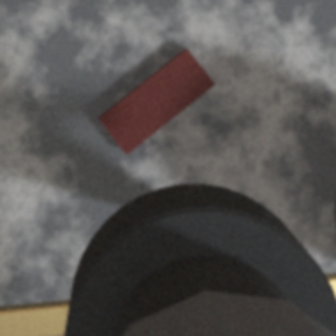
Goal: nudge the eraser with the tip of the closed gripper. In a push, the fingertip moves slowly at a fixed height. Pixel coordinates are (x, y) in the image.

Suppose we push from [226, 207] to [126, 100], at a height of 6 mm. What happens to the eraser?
It slides, and turns clockwise by about 45° (seen from above).
